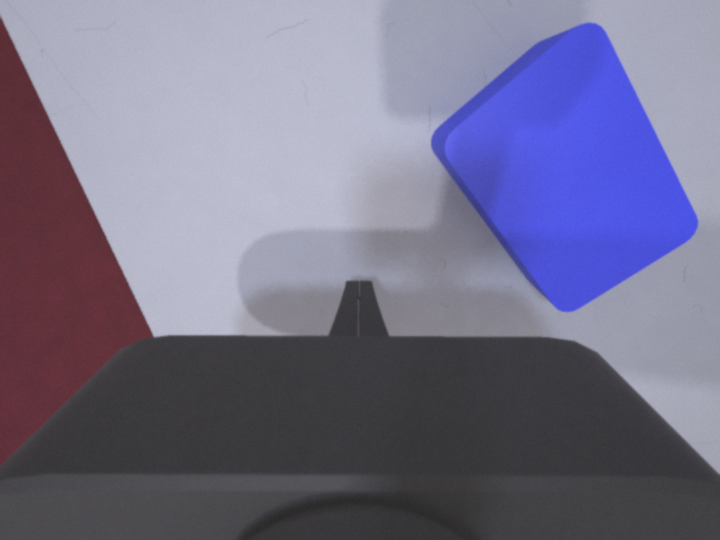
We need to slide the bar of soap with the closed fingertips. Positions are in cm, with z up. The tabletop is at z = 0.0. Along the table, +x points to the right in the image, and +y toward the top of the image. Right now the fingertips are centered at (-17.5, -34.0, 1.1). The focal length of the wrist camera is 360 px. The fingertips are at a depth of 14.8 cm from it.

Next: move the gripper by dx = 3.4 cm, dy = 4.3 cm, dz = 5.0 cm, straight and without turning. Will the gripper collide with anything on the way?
No
